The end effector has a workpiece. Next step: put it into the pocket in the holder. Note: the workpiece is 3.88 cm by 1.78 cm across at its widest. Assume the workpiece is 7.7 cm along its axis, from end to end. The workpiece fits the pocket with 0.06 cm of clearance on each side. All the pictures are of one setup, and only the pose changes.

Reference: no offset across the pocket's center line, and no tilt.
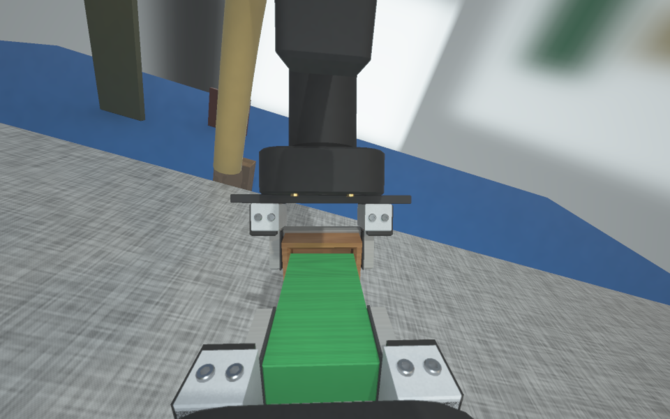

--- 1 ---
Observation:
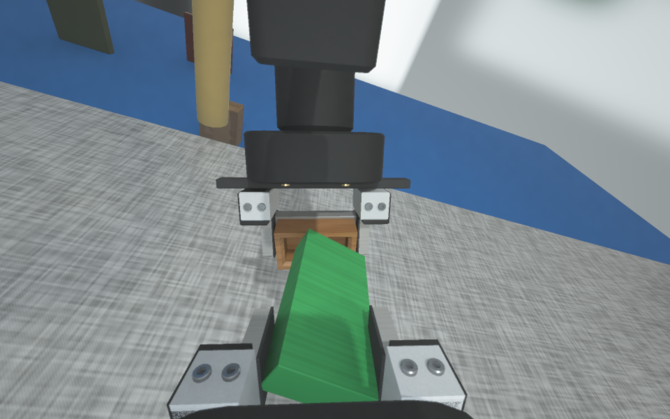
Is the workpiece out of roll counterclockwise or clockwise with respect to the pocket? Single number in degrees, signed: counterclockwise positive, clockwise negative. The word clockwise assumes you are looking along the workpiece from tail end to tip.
-29
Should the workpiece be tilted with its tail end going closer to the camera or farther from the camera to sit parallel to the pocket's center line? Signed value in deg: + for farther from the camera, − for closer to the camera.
0
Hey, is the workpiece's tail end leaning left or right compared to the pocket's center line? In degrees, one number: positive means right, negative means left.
-6
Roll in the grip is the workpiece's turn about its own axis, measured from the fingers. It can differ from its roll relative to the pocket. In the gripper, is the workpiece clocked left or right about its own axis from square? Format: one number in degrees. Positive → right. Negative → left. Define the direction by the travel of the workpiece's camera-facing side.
29

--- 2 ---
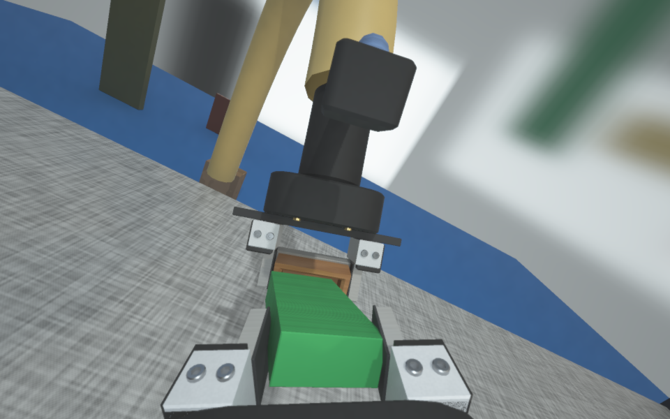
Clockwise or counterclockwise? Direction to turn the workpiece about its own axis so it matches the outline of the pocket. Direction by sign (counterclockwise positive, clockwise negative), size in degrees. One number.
2
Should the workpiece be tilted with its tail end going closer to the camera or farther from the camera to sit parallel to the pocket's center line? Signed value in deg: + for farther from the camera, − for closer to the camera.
13
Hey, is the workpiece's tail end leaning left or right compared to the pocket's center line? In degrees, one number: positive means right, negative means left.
11
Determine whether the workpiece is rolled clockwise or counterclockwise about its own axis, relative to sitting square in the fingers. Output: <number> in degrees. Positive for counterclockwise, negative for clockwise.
-12

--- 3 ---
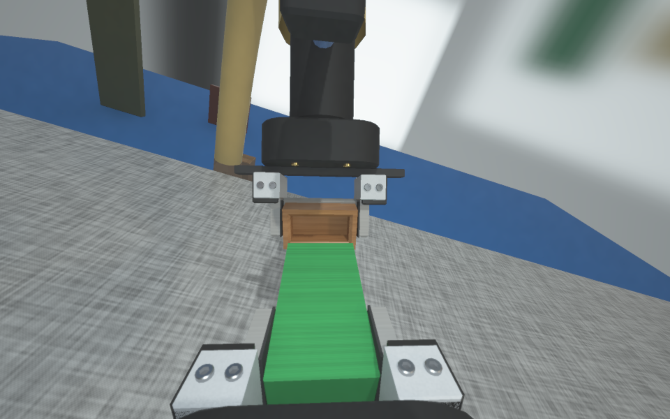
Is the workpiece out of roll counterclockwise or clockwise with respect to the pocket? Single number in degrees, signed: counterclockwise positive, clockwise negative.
0
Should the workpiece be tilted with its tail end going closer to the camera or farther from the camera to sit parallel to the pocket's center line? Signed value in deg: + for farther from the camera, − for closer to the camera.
-10
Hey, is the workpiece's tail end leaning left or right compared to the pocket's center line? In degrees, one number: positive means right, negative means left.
1
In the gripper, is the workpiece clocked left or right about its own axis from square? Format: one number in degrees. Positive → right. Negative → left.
1
